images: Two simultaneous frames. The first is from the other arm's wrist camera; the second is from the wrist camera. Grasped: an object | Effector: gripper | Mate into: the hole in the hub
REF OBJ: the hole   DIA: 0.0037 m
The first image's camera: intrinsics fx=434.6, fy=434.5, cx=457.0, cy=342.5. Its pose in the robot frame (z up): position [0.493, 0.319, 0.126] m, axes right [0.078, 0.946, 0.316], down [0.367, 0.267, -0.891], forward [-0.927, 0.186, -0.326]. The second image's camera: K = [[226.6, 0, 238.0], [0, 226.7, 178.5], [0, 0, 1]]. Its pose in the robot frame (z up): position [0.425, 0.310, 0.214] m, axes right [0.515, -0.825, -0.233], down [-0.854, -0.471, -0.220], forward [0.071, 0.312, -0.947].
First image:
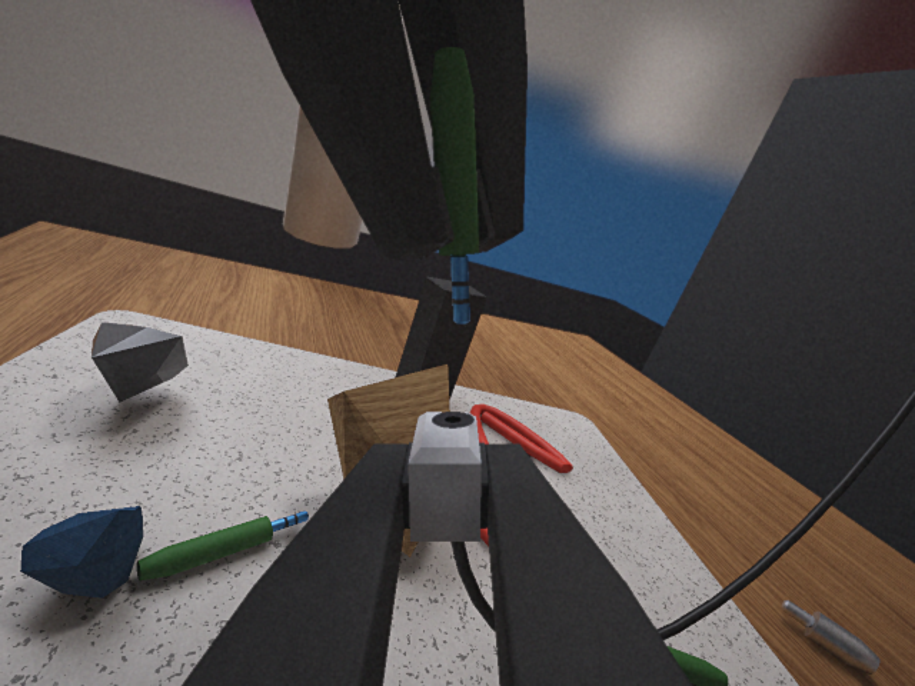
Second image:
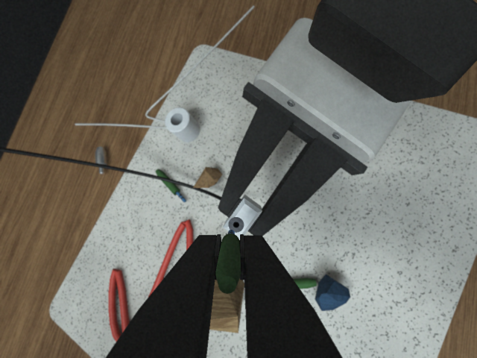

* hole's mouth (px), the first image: (452, 419)
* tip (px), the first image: (462, 322)
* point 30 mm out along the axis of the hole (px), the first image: (452, 282)
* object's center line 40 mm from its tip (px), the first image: (452, 110)
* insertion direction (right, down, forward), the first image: [0.00, 0.98, 0.22]
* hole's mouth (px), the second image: (236, 224)
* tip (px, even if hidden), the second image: (231, 232)
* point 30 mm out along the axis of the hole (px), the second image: (232, 241)
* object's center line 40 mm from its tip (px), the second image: (228, 269)
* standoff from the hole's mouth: 21.8 mm
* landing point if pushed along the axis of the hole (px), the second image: (234, 221)
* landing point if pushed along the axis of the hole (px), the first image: (461, 421)

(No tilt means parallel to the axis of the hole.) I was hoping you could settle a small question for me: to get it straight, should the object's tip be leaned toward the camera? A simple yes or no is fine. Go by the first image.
Yes

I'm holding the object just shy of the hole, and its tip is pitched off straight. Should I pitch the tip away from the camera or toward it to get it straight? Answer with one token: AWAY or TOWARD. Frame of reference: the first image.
TOWARD

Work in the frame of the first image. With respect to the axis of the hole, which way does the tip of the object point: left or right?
right

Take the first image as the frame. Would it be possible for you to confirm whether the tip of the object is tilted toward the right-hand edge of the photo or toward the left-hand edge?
It is tilted toward the right-hand edge.

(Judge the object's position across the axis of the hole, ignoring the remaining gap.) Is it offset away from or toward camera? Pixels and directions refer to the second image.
Toward

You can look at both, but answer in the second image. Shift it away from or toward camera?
Away
